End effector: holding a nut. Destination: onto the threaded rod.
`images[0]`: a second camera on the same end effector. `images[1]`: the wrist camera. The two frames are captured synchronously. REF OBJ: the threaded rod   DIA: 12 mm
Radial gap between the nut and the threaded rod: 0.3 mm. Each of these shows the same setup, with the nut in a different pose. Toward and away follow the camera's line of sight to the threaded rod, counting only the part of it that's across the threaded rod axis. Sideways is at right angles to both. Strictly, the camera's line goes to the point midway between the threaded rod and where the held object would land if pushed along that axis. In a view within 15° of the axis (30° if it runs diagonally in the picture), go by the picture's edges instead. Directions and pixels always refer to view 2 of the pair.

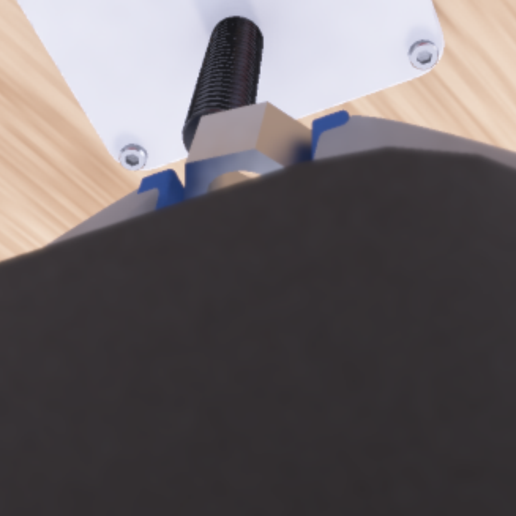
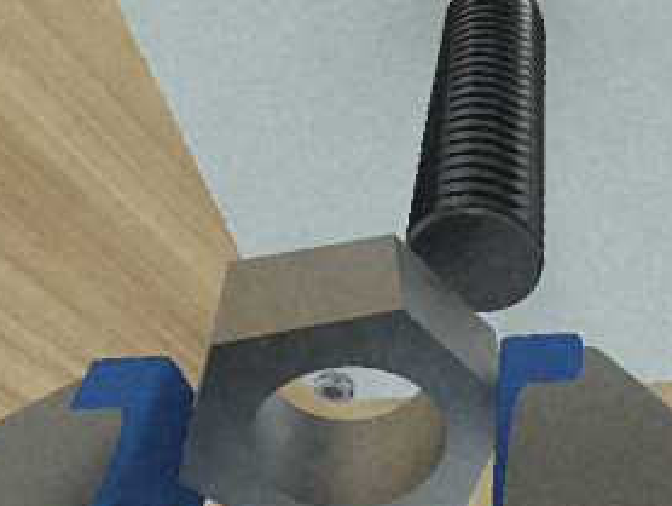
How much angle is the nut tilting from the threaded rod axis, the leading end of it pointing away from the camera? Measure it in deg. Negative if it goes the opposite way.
13
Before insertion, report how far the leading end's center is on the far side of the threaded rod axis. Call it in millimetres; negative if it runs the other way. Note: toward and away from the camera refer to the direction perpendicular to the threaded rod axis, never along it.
2.9
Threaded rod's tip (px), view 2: [474, 266]

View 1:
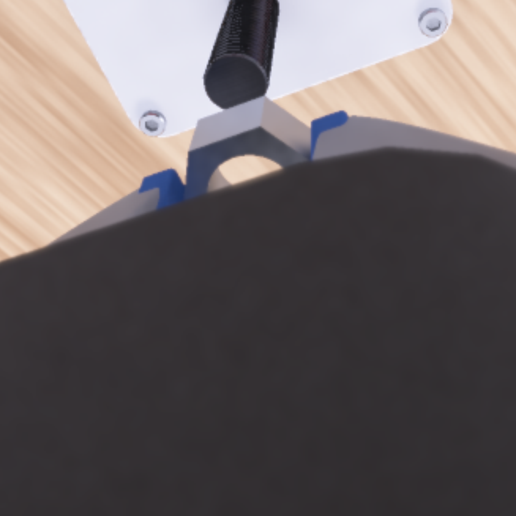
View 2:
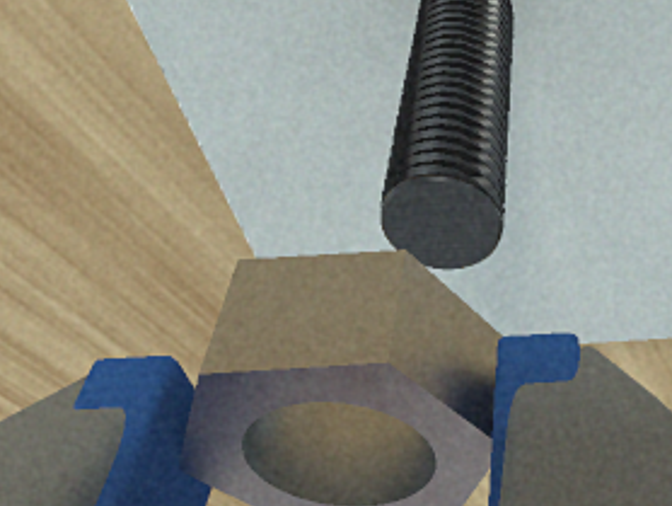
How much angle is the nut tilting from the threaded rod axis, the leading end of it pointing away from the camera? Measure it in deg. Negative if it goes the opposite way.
0
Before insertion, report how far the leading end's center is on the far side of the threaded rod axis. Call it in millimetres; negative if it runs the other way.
-3.9
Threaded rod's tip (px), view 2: [441, 227]

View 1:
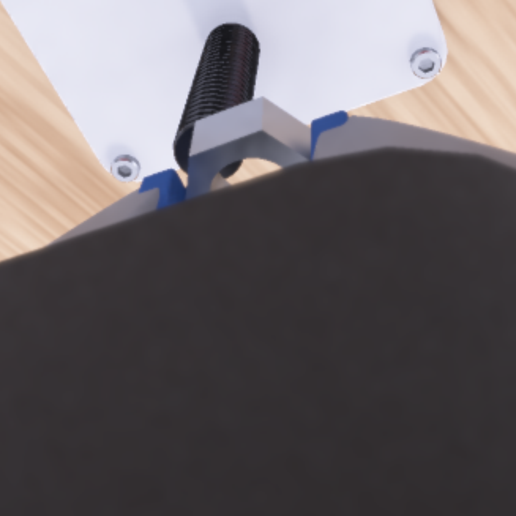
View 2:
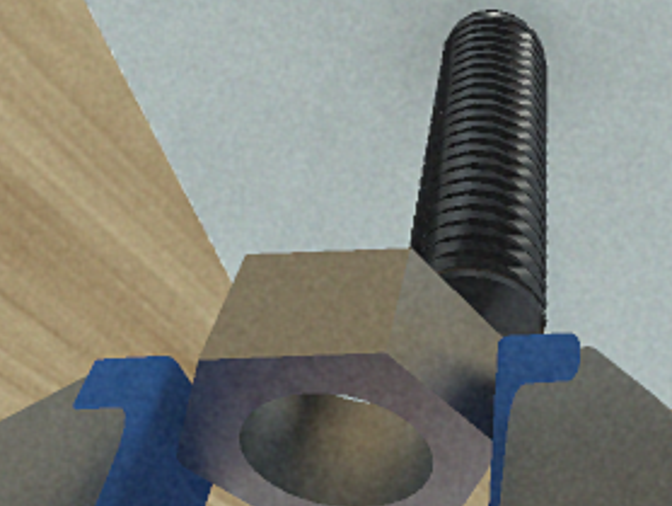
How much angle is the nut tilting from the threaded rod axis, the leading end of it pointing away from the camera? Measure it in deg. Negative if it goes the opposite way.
1
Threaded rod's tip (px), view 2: [473, 327]

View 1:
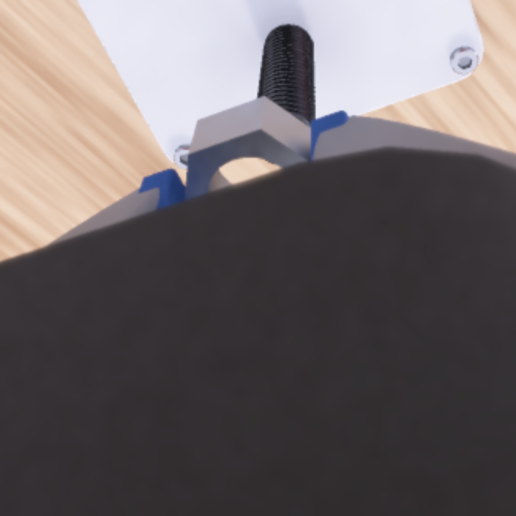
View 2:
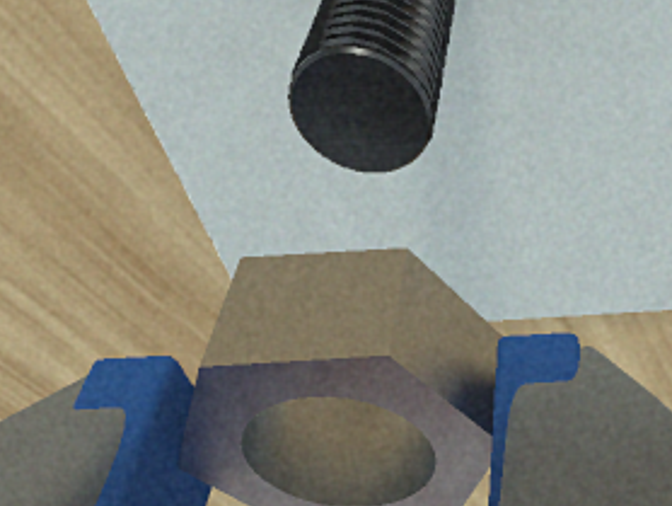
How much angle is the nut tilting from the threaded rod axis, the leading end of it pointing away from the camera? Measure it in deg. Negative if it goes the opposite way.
0
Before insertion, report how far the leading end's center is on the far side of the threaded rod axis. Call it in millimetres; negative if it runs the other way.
7.6
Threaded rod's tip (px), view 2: [361, 116]
